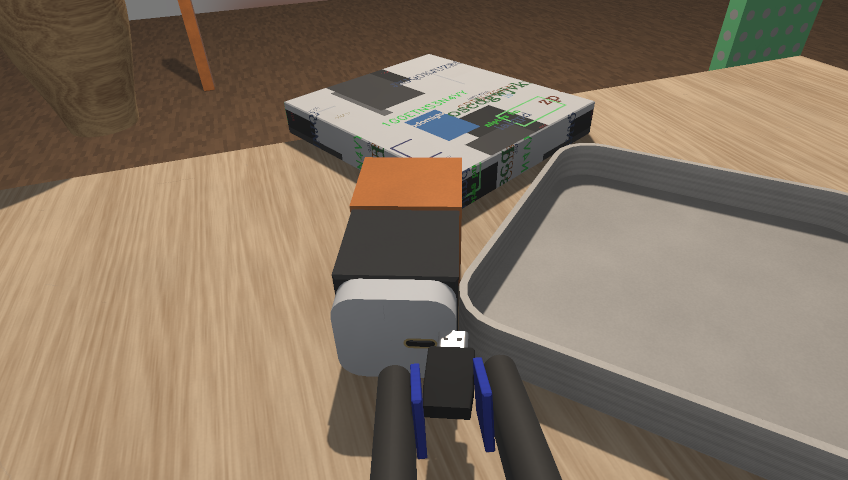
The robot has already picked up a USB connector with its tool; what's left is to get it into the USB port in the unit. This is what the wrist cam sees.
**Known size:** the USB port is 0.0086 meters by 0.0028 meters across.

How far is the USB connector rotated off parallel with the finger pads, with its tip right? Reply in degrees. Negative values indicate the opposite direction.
10.3

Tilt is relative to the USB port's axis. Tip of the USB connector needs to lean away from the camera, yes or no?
Yes

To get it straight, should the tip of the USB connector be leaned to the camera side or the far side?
Lean it 1.6° to the far side.

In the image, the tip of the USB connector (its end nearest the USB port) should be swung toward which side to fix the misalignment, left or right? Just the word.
left

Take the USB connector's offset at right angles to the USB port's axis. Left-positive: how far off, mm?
-9.2 mm

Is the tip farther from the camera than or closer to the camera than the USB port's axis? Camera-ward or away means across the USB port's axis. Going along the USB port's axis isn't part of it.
closer

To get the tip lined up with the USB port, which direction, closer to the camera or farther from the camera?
farther
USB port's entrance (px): [420, 343]
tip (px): [453, 333]
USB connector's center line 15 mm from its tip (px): [449, 377]
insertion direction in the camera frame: [0.06, -0.60, 0.80]
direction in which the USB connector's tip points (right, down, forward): [0.11, -0.62, 0.78]
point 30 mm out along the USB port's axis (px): [412, 437]
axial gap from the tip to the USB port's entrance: 2.5 mm
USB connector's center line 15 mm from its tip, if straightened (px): [452, 377]
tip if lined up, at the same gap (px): [419, 350]
